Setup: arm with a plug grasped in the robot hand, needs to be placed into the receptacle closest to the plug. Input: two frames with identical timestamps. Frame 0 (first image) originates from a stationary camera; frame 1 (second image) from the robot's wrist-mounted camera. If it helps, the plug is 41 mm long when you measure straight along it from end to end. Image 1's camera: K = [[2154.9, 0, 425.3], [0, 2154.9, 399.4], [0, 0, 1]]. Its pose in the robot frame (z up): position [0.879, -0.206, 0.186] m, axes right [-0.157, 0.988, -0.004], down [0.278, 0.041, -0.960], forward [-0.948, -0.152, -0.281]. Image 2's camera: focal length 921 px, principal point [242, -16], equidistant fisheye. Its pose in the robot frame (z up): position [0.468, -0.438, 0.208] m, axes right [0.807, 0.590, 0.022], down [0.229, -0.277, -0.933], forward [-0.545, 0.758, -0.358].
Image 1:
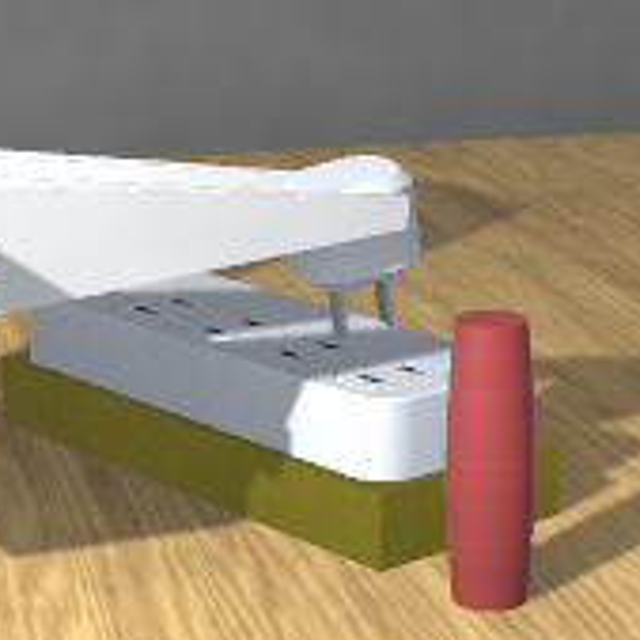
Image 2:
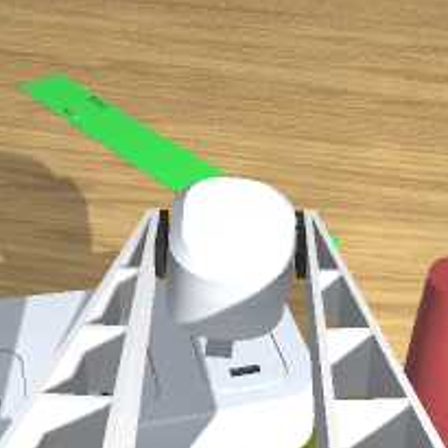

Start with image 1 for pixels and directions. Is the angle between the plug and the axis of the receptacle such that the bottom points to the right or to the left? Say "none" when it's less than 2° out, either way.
right
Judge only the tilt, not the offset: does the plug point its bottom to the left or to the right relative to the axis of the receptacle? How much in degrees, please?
right, 6°
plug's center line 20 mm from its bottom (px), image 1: [354, 255]
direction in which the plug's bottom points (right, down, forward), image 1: [0.11, 0.90, 0.41]
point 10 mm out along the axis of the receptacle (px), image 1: [390, 335]
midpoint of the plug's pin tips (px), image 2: [218, 335]
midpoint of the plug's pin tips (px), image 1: [364, 330]
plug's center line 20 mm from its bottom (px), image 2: [225, 282]
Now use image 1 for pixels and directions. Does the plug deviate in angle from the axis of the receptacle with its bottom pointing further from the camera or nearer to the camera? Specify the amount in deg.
further, 8°
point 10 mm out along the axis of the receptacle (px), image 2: [239, 325]
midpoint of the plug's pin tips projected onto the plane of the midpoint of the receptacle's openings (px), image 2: [218, 366]
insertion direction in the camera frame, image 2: [-0.02, 0.93, 0.36]
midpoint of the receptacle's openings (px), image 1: [390, 374]
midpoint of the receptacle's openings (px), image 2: [238, 353]
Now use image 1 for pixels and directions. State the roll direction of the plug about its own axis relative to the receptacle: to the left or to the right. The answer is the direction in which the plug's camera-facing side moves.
left
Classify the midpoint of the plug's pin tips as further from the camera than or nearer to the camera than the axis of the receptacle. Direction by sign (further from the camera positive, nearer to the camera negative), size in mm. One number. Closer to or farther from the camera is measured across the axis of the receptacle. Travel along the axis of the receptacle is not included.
+2
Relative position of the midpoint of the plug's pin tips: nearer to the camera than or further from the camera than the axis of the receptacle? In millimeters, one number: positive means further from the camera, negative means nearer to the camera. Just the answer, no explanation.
+2
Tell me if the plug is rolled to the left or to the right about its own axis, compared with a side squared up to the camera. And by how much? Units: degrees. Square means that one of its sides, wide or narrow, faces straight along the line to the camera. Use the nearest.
Can't tell exactly from this view: probably between 18° right and 49° right. I'd look again from closer, or from another side.
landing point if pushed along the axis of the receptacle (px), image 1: [364, 372]
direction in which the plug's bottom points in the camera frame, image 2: [-0.10, 0.86, 0.50]
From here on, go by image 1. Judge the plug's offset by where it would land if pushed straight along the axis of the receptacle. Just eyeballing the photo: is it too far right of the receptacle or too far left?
It's too far left.
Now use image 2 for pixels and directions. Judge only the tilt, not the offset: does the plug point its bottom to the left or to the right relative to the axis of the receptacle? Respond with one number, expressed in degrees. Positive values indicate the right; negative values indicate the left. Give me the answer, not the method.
-4
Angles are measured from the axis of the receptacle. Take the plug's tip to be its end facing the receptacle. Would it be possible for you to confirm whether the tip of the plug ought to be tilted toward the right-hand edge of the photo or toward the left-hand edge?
It ought to be tilted toward the right-hand edge.
